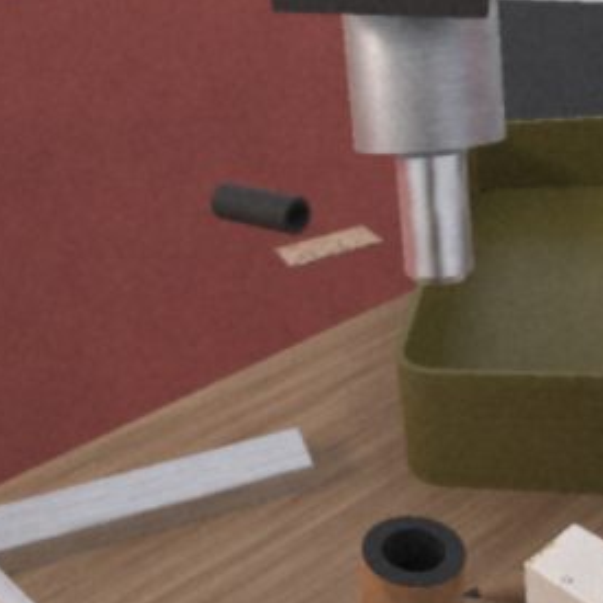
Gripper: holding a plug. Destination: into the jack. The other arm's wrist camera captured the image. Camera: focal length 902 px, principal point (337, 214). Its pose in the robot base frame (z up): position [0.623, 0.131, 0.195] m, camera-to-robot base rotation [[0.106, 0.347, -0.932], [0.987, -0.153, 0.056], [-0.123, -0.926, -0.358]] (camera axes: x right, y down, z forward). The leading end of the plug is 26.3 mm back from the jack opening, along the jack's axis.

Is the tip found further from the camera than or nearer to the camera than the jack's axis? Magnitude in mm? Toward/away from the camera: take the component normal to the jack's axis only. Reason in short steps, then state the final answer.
Tip at (440, 279), jack at (413, 550)
Gap along the axis ≈ 26.3 mm
Pushed straight in, it lands at (426, 546)
Its miss has a component of 4.2 px further from the camera
Scale that way ≈ 7.53 px/mm
Offset = 4.2 / 7.53 = 0.6 mm
Final answer: 0.6 mm further
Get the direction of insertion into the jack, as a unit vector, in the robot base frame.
[0.01, -0.13, -0.99]
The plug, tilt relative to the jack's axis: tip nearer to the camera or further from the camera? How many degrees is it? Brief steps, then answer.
If it were straight, the plug would be seen about 67° from end-on
It's seen about 76° from end-on
Its tail end leans 76 - 67 = 9° further from the camera, so its tip points nearer to the camera
Final answer: 9 degrees nearer
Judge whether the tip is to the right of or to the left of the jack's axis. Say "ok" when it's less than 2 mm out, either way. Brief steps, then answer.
Tip at (440, 279), jack at (413, 550)
Gap along the axis ≈ 26.3 mm
Pushed straight in, it lands at (426, 546)
Its miss has a component of 12.6 px to the right
Scale that way ≈ 11.19 px/mm
Offset = 12.6 / 11.19 = 1.1 mm
Final answer: ok
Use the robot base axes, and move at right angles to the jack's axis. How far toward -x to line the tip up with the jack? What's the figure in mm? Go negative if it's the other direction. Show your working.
Move to the right ≈ -1.1 mm, along [0.22, 0.97, -0.13]
Move further from the camera ≈ -0.6 mm, along [-0.97, 0.22, -0.04]
x: -1.1 × 0.22 + -0.6 × -0.97 = 0.3 mm
Final answer: -0.3
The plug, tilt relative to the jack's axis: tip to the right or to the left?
right
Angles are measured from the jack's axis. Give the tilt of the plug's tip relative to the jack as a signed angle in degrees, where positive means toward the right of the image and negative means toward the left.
+7°
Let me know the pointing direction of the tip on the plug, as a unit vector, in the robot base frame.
[0.19, -0.05, -0.98]
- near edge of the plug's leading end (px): (439, 285)
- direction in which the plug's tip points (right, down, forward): [0.10, 0.98, 0.17]
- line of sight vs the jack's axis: 50 degrees
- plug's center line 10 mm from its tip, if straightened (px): (446, 159)
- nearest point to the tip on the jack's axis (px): (426, 281)
